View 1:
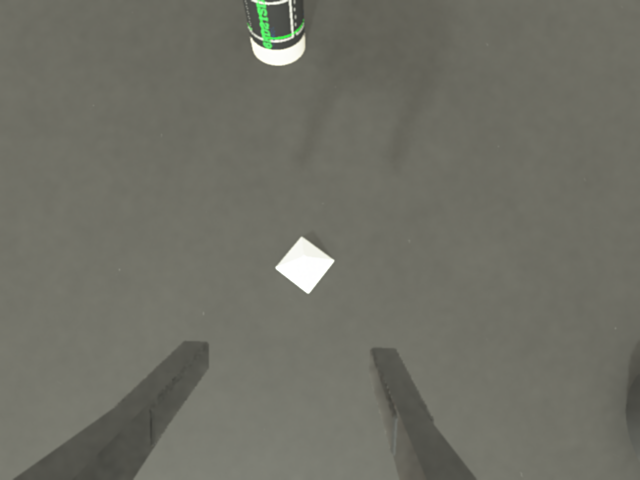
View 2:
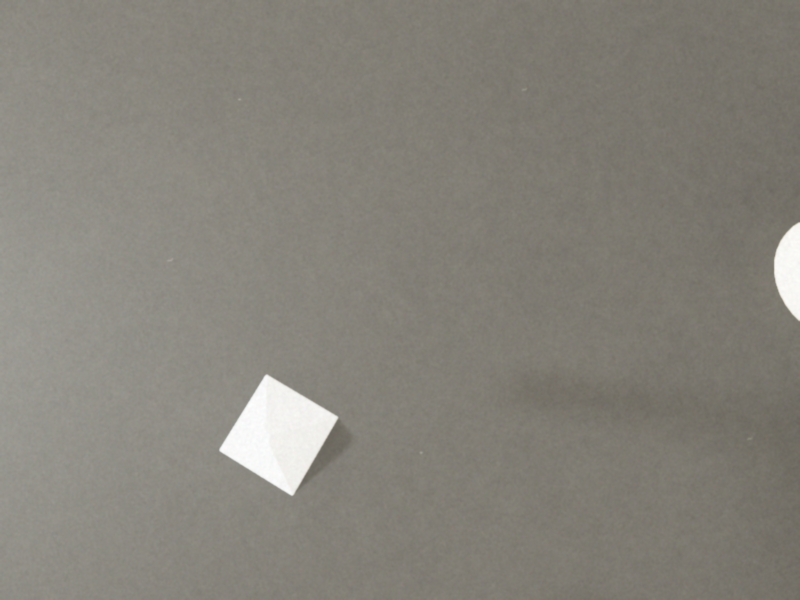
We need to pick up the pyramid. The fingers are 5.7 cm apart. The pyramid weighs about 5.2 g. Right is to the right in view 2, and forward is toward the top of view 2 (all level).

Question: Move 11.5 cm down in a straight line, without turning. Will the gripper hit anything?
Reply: Yes.
